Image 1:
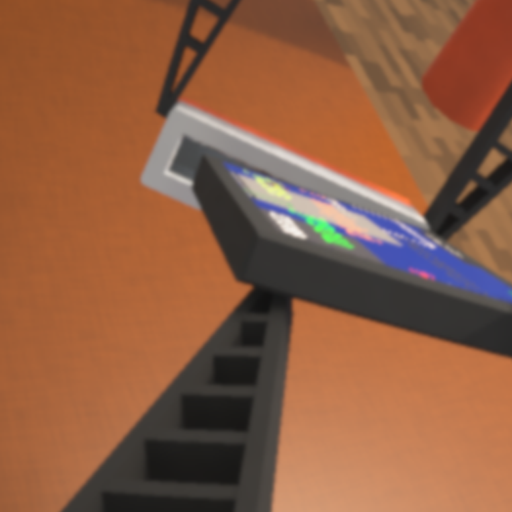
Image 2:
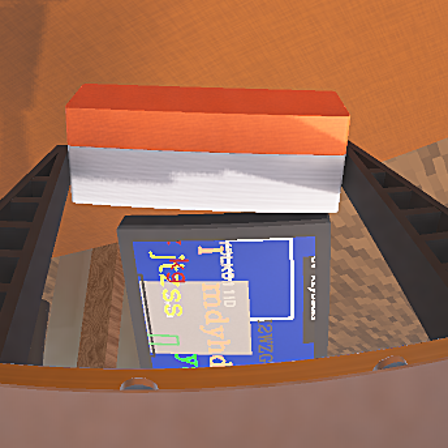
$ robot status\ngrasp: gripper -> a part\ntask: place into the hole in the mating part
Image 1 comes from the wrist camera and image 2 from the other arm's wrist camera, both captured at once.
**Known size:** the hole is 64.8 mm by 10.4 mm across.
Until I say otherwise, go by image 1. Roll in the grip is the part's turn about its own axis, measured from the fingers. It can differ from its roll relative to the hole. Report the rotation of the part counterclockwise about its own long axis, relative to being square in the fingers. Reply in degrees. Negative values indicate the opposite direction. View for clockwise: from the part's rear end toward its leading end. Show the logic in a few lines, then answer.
Across its leading end, its midline runs from [307, 222] to [317, 195]
Square in the fingers, that would run from [312, 222] to [312, 195]
So it's rolled about 21° clockwise
Answer: -21

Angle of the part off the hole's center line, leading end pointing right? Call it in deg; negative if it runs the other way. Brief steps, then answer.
Leading end at [312, 208]
50 mm back along its center line: [368, 259]
If it were straight, that would be at [332, 268]
The difference has a component of 35.8 px right
At about 4.94 px/mm, that's 35.8 / 4.94 = 7.2 mm
Its rear end leans asin(7.2 / 50) = 8° that way, so its leading end points left
Answer: -8

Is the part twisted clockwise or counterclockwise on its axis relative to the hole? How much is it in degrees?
5° counterclockwise

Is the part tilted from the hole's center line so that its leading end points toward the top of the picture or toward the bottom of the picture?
down
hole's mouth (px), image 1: [286, 204]
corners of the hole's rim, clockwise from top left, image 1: [183, 136], [403, 235], [386, 269], [167, 171]
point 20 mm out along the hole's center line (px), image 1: [291, 224]
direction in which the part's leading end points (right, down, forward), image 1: [-0.29, -0.13, 0.95]
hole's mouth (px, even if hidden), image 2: [205, 191]
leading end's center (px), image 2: [222, 218]
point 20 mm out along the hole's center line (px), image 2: [203, 247]
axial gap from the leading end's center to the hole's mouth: 7.2 mm
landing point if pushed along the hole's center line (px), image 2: [223, 197]
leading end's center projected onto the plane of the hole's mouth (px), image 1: [310, 202]

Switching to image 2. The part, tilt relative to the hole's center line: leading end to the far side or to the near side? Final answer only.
far side

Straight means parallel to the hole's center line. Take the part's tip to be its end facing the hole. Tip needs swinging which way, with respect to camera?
Toward the camera.
